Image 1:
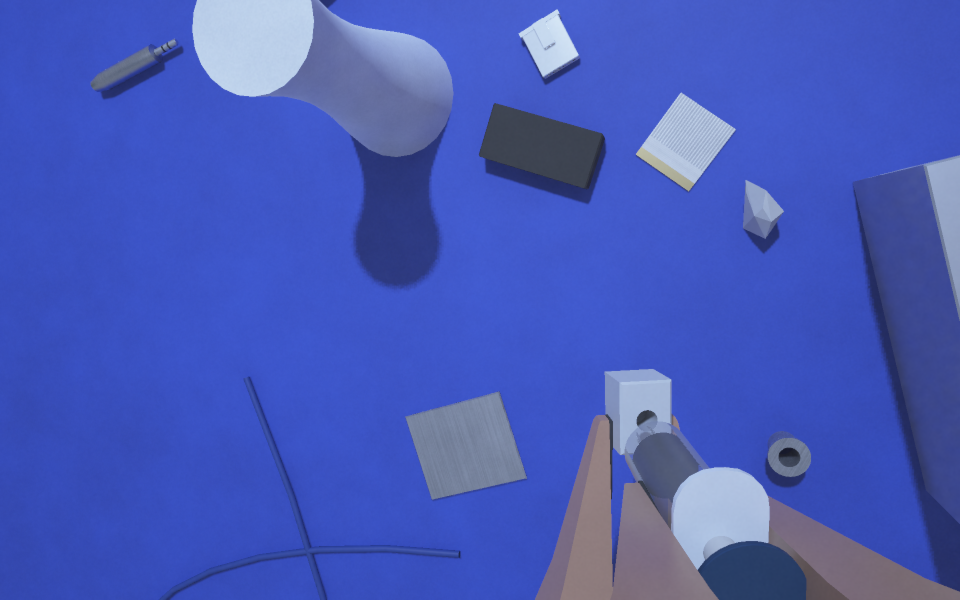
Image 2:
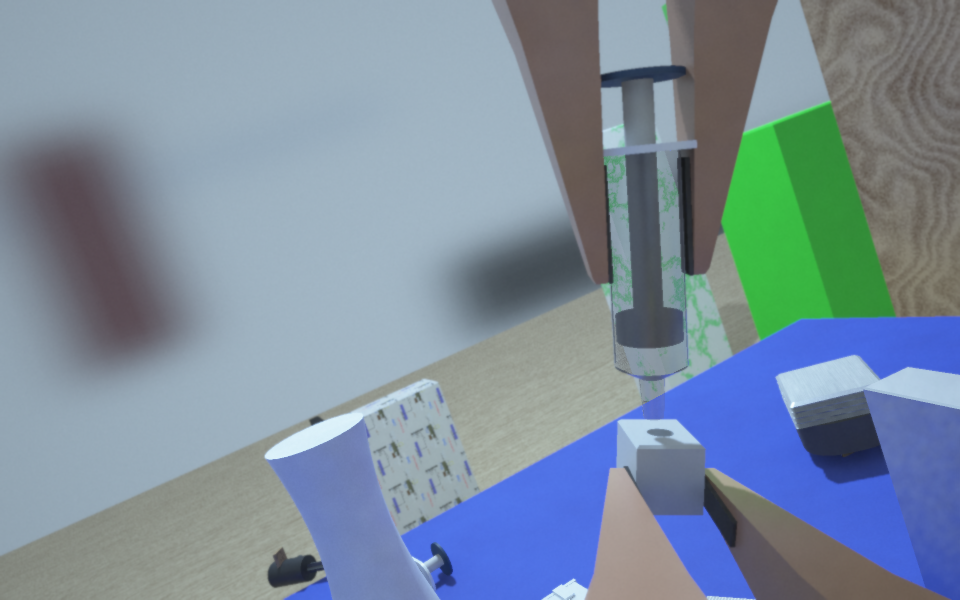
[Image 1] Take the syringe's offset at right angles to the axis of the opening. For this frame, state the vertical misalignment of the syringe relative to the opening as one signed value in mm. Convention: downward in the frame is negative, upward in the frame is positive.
-2 mm

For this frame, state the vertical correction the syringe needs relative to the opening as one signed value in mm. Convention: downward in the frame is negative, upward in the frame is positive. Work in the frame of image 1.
+2 mm

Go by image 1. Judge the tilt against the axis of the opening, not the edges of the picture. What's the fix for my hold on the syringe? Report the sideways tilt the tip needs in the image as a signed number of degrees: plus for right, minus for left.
-5.3°

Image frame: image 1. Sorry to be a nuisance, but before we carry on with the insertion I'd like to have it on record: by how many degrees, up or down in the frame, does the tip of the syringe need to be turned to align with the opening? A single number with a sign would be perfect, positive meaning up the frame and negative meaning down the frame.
-4.6°

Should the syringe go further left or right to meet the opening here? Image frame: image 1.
right

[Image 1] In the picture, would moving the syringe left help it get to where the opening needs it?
No
